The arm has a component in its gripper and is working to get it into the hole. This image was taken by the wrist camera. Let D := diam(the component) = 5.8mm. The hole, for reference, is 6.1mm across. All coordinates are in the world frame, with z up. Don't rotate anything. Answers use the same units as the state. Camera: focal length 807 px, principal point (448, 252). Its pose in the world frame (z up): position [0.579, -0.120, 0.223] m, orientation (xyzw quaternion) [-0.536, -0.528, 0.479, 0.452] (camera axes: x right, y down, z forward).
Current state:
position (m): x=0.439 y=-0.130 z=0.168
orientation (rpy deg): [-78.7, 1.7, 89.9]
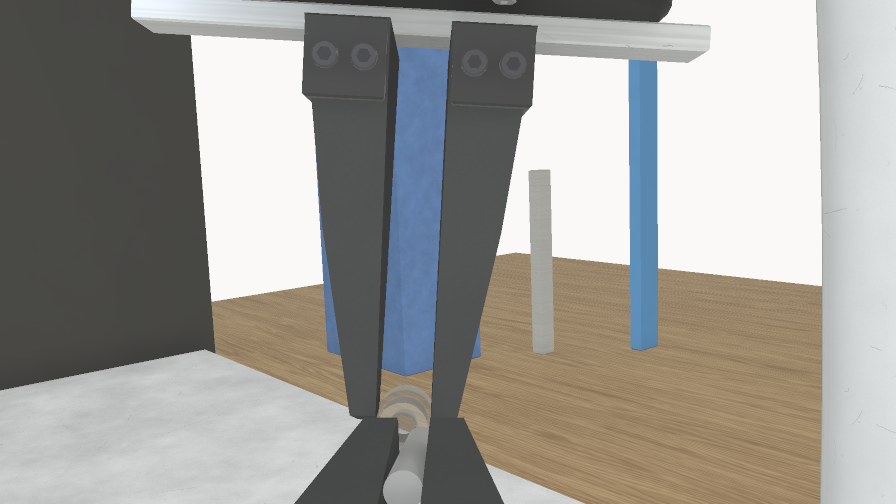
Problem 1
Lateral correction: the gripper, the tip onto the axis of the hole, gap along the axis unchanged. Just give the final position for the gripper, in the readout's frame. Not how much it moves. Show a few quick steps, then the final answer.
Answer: Now at x=0.439 y=-0.130 z=0.168
Move by x=0.000 y=-0.004 z=0.001
x: 0.439 + 0.000 = 0.439
y: -0.130 - 0.004 = -0.134
z: 0.168 + 0.001 = 0.169
Answer: x=0.439 y=-0.134 z=0.169
